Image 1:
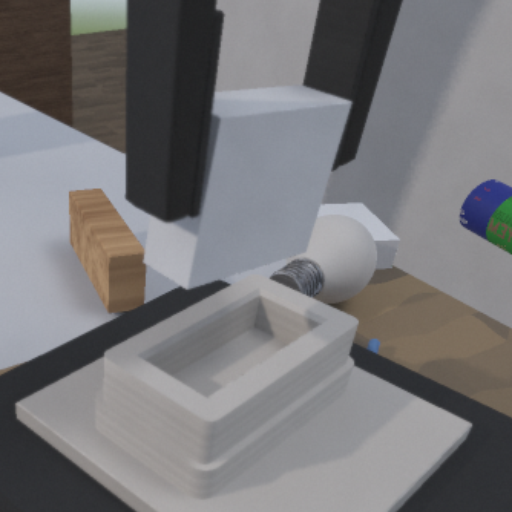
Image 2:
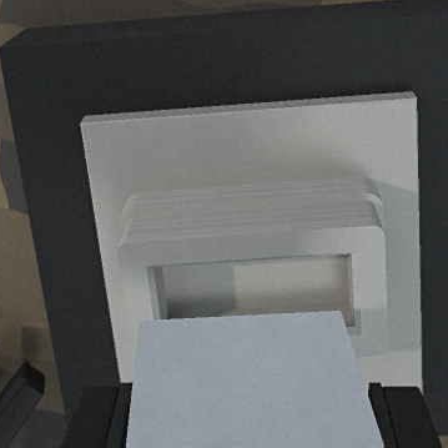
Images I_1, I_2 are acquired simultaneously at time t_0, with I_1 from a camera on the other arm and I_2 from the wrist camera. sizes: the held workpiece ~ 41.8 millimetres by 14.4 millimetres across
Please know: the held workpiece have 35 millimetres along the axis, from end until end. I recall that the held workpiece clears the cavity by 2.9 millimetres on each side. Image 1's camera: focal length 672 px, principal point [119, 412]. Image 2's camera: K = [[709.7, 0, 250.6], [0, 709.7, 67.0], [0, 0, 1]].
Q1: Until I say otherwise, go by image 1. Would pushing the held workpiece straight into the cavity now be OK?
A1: No. Tilt the held workpiece's back end 5 degrees to the left and 3 degrees nearer to the camera, pivoting on its leading end. Twist it 5 degrees anticlockwise, as seen from its back end. Shift the held workpiece 5.0 mm to the right. Then push it straight in.
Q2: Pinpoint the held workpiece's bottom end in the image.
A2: [228, 257]
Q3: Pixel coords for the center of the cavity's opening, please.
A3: [236, 336]
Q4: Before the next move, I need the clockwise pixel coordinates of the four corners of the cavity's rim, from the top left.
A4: [144, 355], [260, 291], [321, 319], [207, 393]
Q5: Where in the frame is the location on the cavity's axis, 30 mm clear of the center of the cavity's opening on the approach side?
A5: [254, 226]
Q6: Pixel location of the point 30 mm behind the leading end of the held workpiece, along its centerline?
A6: [258, 126]
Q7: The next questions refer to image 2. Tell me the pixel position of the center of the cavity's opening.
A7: [255, 300]
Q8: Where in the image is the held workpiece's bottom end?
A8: [241, 344]
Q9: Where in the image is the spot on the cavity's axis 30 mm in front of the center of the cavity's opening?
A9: [255, 388]
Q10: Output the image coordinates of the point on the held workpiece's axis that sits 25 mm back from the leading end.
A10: [250, 439]
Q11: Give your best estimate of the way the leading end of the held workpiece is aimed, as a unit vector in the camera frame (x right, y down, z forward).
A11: [-0.08, -0.30, 0.95]
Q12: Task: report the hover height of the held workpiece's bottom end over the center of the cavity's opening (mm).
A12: 21.5 mm
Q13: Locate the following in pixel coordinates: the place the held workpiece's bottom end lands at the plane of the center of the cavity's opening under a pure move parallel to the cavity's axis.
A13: [243, 286]
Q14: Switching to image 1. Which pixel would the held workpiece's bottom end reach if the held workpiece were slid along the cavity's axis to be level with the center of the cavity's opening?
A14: [217, 333]
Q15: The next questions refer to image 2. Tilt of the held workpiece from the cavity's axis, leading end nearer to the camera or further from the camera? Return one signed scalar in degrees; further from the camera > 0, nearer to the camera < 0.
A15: -2
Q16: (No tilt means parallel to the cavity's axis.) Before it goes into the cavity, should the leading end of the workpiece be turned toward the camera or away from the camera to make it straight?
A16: away
